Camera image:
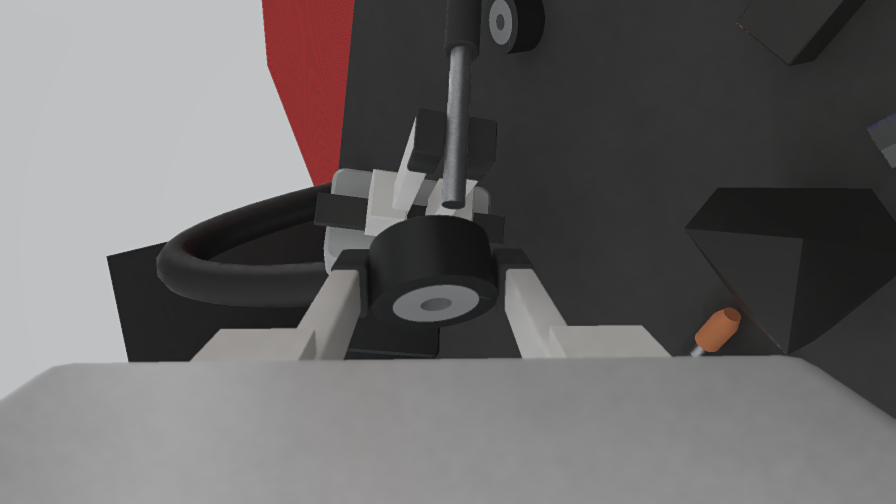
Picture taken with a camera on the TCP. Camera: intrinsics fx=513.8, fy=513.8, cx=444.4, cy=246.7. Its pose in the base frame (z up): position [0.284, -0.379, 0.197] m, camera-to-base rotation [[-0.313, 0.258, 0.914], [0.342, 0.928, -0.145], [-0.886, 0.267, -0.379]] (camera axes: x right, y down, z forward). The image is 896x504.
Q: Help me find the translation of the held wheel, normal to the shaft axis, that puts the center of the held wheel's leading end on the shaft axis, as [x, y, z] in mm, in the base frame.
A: [-0.9, 3.1, -6.7]
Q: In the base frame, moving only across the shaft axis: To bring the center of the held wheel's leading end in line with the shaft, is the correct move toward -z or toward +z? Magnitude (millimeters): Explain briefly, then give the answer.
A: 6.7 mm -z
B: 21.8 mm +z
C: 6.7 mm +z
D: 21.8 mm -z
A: Move to the right ≈ 7.3 mm, along [-0.29, 0.40, -0.87]
Move further from the camera ≈ 1.3 mm, along [0.96, 0.12, -0.26]
z: 7.3 × -0.87 + 1.3 × -0.26 = -6.7 mm
=> A
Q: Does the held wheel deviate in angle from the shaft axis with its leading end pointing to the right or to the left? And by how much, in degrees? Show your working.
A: Leading end at (429, 247)
20 mm back along its center line: (435, 301)
If it were straight, that would be at (424, 306)
The difference has a component of 10.7 px to the right
At about 3.13 px/mm, that's 10.7 / 3.13 = 3.4 mm
Its tail end leans asin(3.4 / 20) = 10° that way, so its leading end points to the left
=> 10° left
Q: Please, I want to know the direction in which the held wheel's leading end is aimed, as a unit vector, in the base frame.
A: [0.27, -0.91, -0.31]
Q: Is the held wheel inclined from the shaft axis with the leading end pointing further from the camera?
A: yes
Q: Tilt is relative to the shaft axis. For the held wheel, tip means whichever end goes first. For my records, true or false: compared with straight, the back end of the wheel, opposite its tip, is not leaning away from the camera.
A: True
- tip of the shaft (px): (453, 205)
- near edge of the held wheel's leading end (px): (427, 213)
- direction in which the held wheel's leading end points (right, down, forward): [-0.12, -0.86, 0.50]
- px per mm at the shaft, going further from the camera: 1.1
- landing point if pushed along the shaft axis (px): (432, 202)
